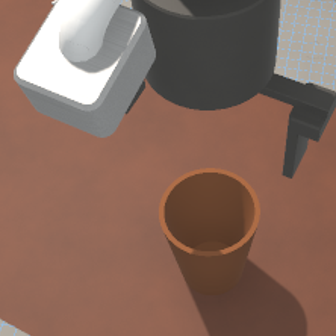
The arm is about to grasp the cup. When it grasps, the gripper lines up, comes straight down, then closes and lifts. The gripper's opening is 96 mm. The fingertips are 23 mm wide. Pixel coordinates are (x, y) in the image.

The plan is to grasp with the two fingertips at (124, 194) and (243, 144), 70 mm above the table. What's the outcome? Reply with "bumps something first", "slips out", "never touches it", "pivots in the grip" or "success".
never touches it
